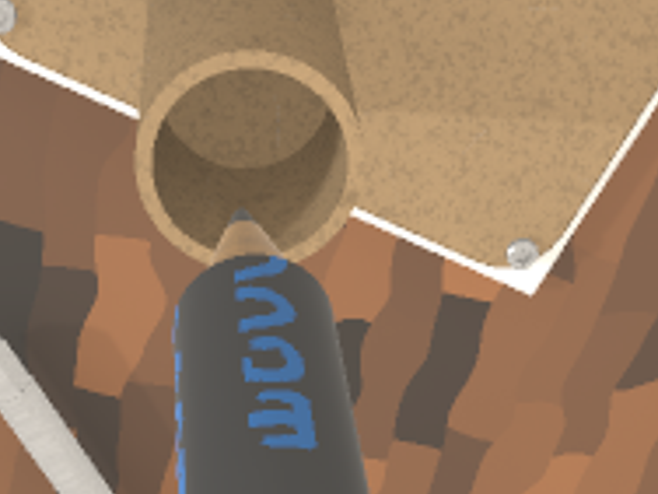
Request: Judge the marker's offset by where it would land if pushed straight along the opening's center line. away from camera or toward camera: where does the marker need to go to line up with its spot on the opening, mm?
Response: toward camera, 4 mm

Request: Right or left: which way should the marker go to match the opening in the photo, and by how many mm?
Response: Right, 2 mm

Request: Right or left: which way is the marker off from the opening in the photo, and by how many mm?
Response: Left, 2 mm

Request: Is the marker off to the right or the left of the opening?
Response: It's off to the left.

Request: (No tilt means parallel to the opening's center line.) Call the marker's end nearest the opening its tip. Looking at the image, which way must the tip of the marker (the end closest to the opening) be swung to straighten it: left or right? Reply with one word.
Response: right

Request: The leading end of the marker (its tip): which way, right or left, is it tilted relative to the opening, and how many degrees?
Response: Left, 1.7°

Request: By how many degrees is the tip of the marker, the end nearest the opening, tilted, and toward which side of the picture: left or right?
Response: 1.7° to the left
